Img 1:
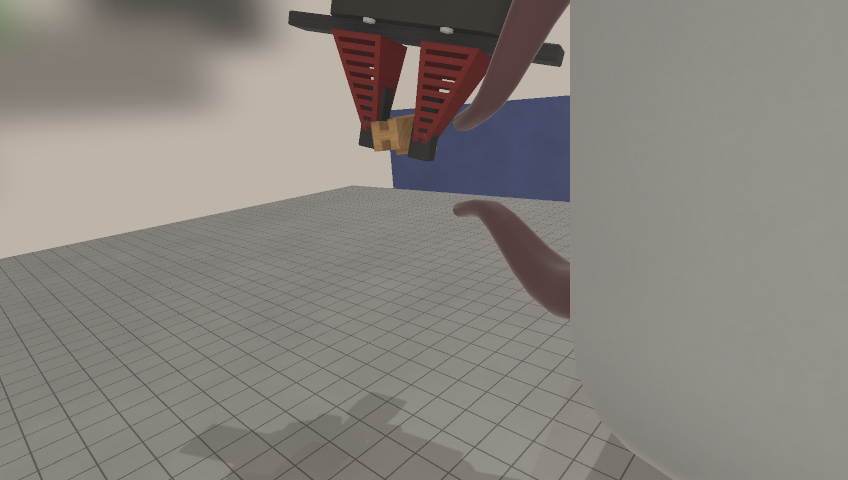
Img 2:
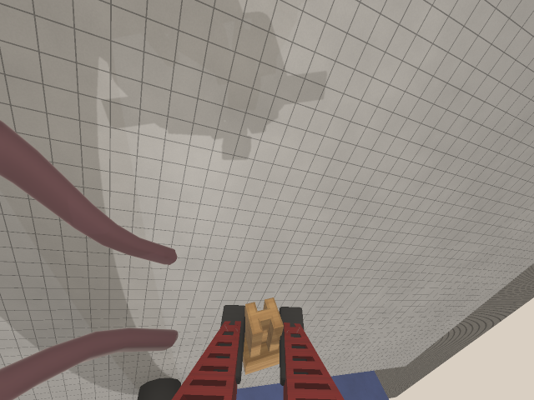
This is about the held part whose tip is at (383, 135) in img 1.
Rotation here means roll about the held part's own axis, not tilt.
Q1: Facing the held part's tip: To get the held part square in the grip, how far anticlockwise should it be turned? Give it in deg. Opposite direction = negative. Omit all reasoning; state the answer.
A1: -18
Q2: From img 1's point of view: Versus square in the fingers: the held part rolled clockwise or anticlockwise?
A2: Anticlockwise
